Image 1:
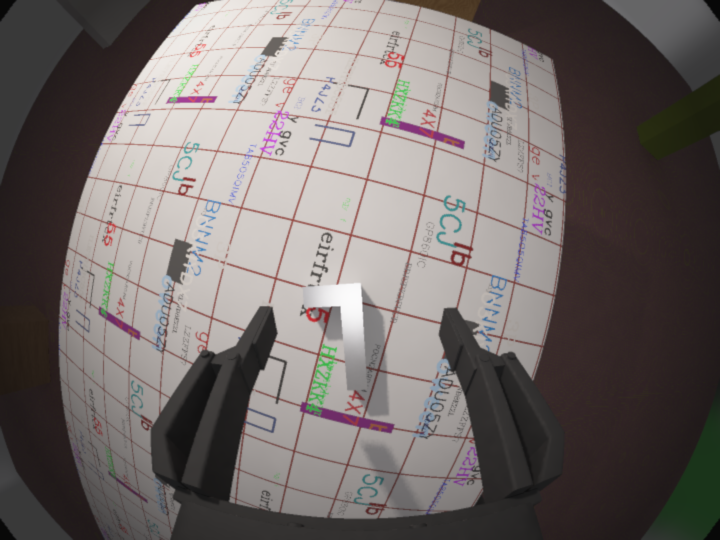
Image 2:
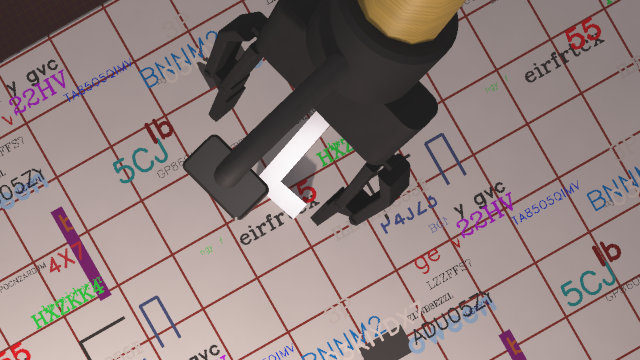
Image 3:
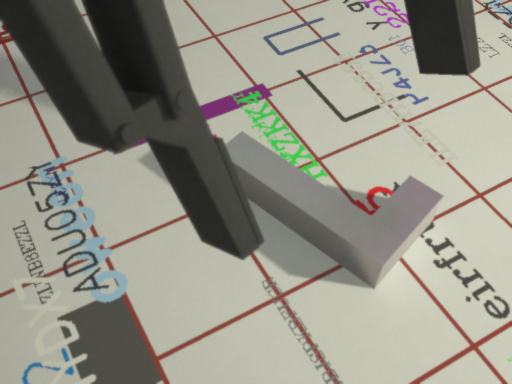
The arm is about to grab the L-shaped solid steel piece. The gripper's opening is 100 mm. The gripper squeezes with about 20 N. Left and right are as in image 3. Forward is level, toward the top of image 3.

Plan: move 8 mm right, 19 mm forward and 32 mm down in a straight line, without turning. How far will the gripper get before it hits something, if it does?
All the way
